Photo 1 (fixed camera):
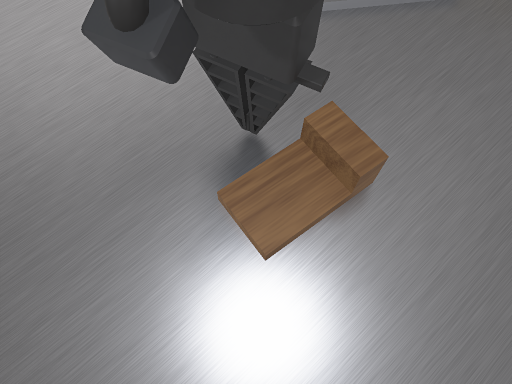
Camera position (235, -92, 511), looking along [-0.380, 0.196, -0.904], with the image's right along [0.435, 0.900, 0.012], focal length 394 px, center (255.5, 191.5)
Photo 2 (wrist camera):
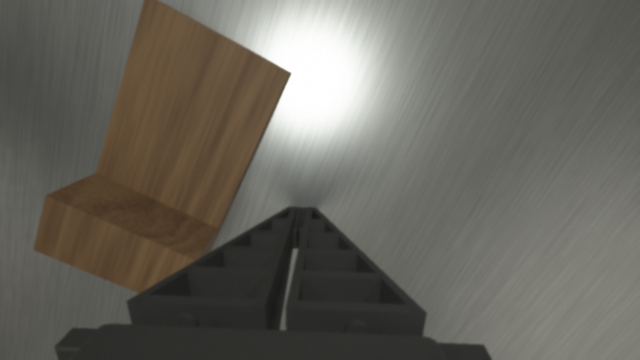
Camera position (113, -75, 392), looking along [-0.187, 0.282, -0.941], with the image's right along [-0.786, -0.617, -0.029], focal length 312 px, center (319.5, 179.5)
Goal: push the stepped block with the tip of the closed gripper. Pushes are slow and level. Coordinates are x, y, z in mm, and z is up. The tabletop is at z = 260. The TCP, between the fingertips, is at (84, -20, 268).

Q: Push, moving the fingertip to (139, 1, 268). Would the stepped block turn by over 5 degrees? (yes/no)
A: no
